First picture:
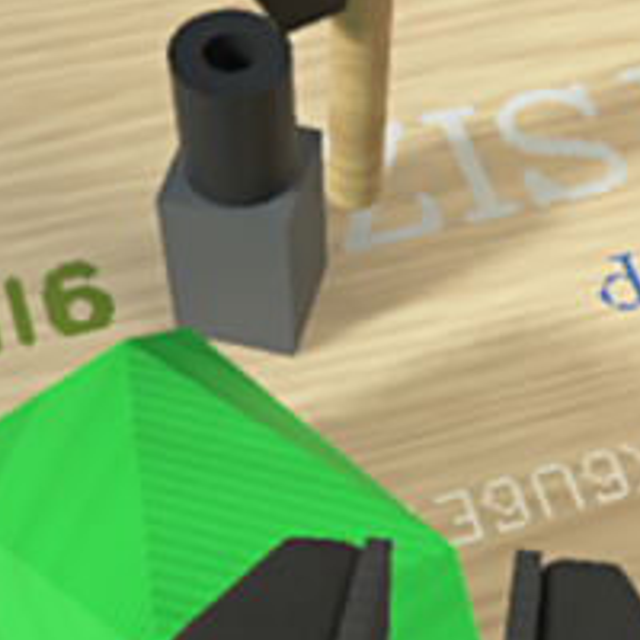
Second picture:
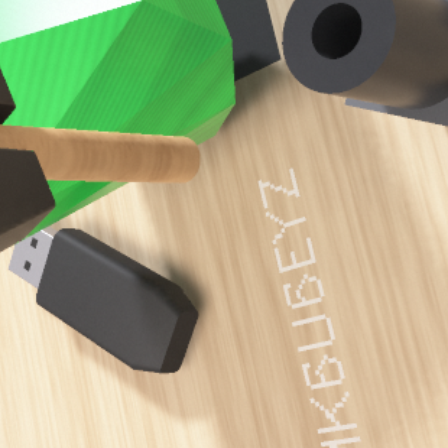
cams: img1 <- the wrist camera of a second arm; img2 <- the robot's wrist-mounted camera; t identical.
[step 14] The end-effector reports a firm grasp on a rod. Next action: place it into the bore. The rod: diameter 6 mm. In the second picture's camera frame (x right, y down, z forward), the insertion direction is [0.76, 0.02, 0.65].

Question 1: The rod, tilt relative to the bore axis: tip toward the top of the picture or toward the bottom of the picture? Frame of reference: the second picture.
up

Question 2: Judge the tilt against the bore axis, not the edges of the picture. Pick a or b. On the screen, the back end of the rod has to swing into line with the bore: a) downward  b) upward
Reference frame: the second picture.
b

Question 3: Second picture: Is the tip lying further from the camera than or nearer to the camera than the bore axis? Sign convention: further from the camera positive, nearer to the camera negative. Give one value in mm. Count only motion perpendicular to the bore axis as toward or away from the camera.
17.4
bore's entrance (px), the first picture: (230, 52)
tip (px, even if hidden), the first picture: (354, 193)
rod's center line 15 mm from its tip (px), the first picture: (358, 100)
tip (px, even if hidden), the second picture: (185, 160)
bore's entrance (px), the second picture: (336, 31)
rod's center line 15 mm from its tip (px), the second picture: (105, 156)
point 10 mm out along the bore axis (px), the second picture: (286, 17)
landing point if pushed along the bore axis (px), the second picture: (187, 160)
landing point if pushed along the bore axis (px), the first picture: (354, 194)

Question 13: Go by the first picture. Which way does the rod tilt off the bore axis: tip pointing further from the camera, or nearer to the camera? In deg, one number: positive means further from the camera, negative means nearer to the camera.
1.3
